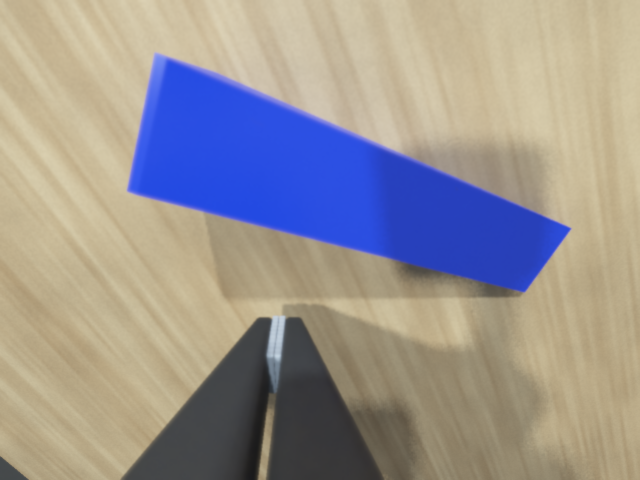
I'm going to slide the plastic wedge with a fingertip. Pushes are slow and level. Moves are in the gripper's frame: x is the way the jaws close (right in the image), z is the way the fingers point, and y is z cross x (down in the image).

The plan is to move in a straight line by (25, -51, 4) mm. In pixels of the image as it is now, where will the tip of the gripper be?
(367, 172)

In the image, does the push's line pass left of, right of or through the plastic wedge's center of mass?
Right of it

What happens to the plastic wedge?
It slides, and turns counterclockwise by about 20° (seen from above).
